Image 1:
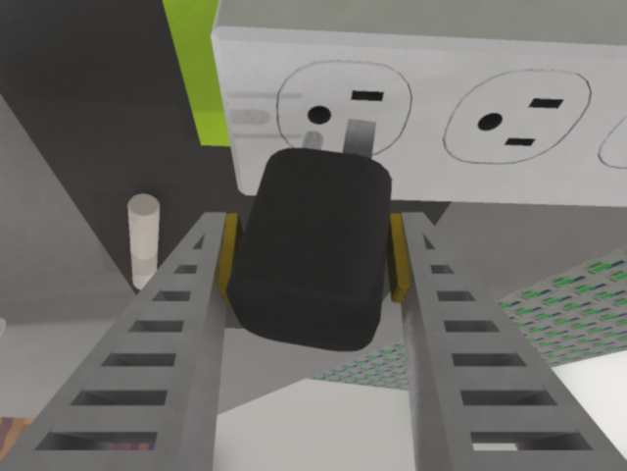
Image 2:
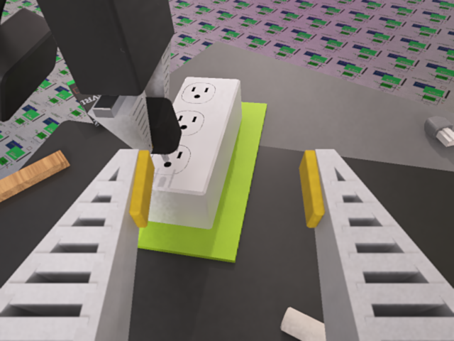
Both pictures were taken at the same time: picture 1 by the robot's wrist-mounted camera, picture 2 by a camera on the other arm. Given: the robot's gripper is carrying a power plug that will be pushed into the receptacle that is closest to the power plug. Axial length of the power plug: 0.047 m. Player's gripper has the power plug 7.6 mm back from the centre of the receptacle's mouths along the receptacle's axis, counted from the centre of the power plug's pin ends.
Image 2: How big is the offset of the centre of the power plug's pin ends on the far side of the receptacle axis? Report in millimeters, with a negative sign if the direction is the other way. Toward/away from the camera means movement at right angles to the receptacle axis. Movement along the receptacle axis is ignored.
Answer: -1.5
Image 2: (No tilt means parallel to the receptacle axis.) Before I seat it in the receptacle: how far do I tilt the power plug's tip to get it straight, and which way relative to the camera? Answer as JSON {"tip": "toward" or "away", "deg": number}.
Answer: {"tip": "toward", "deg": 9}
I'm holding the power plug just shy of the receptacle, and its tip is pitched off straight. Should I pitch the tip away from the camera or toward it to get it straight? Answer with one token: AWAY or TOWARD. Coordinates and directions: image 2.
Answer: TOWARD
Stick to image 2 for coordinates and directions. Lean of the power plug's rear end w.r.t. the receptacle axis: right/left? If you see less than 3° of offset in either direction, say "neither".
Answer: Left
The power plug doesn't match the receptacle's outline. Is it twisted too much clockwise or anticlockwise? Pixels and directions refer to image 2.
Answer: anticlockwise
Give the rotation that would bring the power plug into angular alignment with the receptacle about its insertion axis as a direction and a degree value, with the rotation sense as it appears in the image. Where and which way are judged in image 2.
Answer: clockwise 3 deg
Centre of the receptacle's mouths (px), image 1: (342, 116)
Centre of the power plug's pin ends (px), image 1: (338, 139)
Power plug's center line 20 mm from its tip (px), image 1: (325, 205)
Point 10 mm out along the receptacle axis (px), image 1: (344, 145)
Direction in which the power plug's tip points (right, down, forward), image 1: [0.17, -0.83, 0.53]
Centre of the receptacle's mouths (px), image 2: (170, 158)
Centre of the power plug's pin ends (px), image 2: (168, 153)
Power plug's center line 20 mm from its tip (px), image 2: (160, 136)
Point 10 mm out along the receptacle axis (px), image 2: (167, 149)
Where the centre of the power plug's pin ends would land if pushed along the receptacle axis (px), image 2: (170, 160)
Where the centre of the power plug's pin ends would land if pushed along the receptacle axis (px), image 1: (337, 118)
